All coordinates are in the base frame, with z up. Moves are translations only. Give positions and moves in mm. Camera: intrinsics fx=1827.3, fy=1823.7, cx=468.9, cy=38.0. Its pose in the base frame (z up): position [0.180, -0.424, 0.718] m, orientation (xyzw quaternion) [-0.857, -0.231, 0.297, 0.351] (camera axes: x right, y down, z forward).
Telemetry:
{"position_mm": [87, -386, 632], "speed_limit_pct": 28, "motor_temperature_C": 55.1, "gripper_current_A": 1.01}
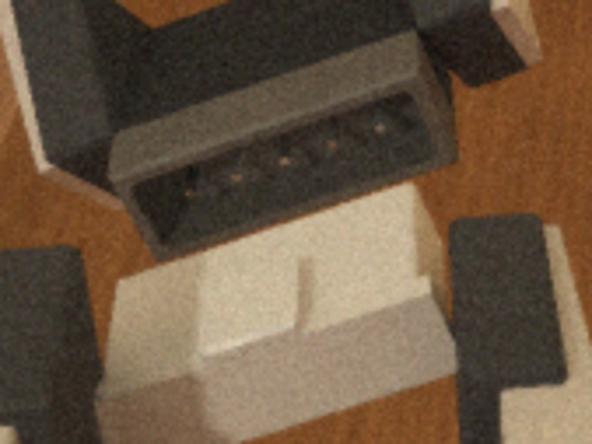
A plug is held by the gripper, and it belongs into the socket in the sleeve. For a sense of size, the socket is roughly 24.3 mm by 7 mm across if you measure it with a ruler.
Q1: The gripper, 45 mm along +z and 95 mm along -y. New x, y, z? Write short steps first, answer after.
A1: Now at [87, -386, 632]
Move by [0, -95, 45]
x: 87 + 0 = 87
y: -386 - 95 = -481
z: 632 + 45 = 677
Final answer: [87, -481, 677]
